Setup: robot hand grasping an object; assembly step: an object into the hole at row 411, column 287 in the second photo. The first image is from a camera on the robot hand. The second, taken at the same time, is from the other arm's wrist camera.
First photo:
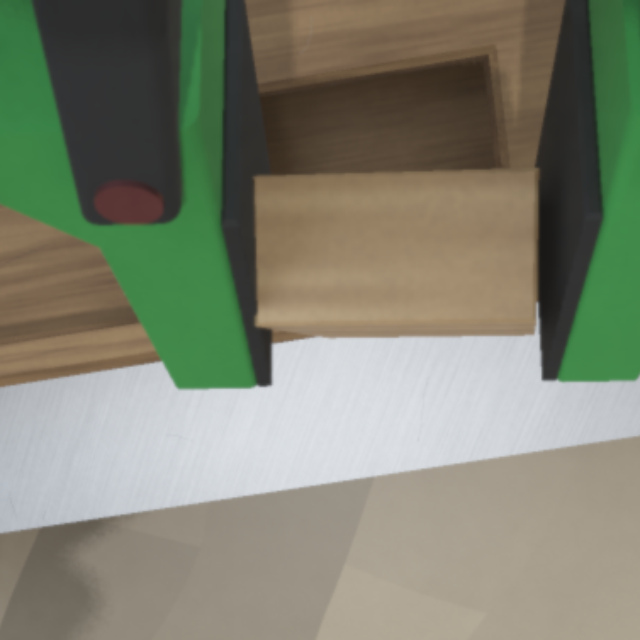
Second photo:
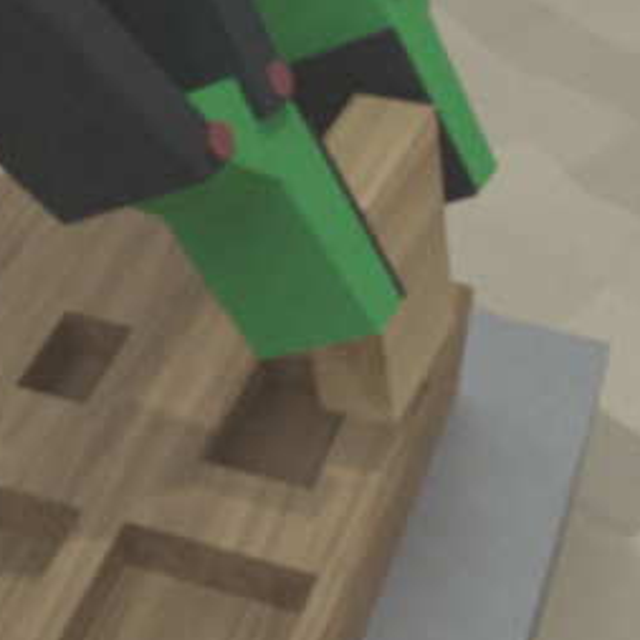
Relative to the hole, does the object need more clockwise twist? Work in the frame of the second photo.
No.
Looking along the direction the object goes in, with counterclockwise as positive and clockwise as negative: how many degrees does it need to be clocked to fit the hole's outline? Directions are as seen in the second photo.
8°
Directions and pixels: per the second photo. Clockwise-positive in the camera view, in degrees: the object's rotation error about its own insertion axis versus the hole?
8°
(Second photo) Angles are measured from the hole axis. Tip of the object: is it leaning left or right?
Right.
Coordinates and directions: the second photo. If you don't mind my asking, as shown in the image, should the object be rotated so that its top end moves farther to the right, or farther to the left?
Its top end should move 11° farther to the right.
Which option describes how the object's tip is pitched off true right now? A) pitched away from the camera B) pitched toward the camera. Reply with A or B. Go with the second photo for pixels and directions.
A
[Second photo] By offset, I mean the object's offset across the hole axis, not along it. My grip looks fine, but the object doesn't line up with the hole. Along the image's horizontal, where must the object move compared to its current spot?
To the left of it.
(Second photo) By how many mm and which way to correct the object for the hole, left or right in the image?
14.9 mm left
